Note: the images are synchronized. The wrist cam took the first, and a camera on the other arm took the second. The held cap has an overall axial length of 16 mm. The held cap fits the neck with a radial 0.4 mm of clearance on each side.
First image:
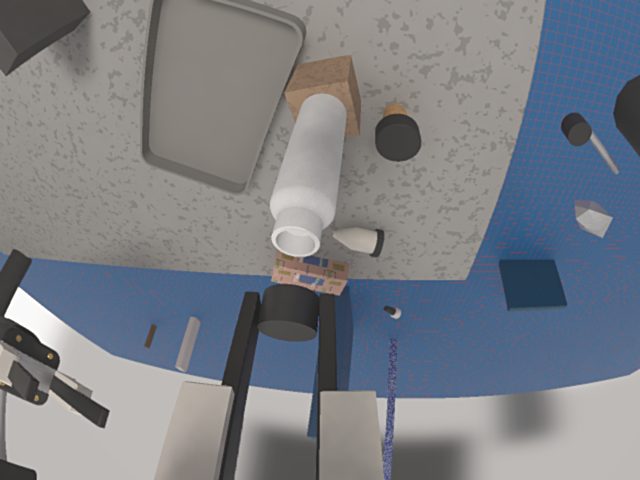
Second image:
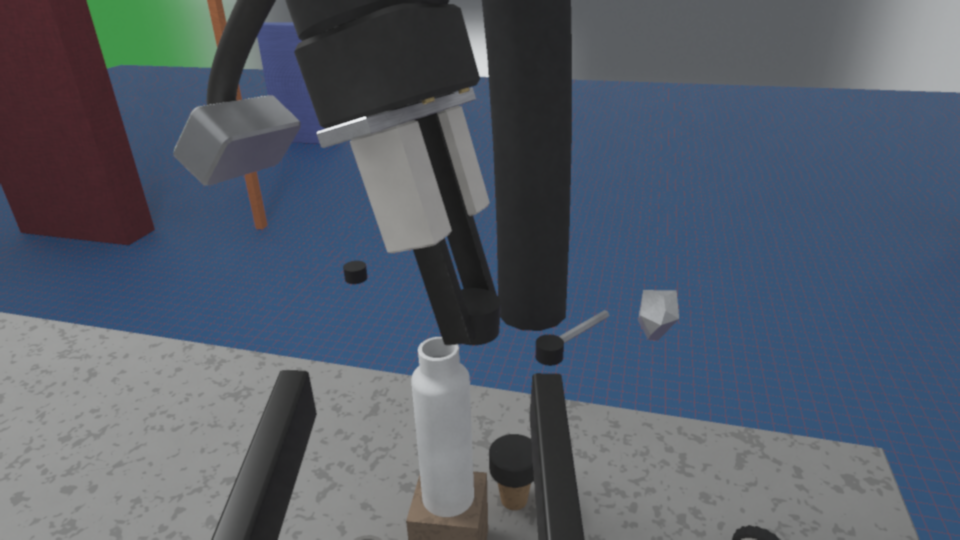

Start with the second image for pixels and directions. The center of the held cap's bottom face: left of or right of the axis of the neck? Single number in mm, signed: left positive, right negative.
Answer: -16.8

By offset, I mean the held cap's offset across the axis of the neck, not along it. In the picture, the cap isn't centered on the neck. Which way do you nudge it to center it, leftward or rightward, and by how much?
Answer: Leftward, 16.8 mm
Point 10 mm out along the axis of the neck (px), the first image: (291, 263)
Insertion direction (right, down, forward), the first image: [0.12, -0.78, 0.61]
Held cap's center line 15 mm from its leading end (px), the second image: (473, 303)

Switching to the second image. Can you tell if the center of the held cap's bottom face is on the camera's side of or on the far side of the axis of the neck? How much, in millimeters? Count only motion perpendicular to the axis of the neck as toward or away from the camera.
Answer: Camera's side, 8.5 mm

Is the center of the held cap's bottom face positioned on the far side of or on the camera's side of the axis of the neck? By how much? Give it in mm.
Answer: Camera's side, 8.5 mm
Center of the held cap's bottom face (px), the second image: (473, 330)
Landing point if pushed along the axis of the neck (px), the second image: (474, 356)
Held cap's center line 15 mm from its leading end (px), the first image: (287, 329)
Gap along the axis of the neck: 14.7 mm
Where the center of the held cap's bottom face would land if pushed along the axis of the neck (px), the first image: (297, 268)
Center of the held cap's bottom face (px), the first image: (291, 297)
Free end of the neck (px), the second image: (438, 348)
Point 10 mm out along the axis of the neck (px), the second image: (437, 330)
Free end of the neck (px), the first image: (295, 243)

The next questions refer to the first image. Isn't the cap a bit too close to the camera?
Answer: No

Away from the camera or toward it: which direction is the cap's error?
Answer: Away from the camera.
